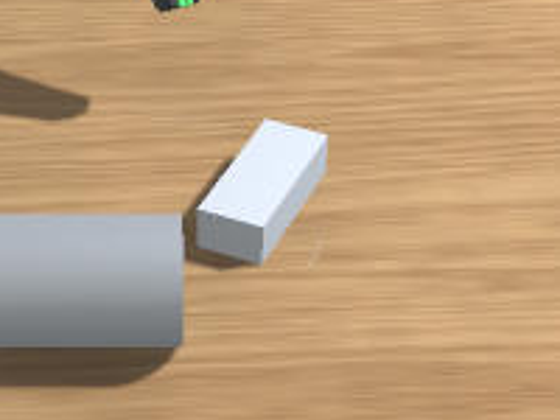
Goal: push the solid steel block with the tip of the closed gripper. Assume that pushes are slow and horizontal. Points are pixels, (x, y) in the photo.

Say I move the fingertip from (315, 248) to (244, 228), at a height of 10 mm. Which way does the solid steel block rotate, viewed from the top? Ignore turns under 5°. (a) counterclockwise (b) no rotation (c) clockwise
c
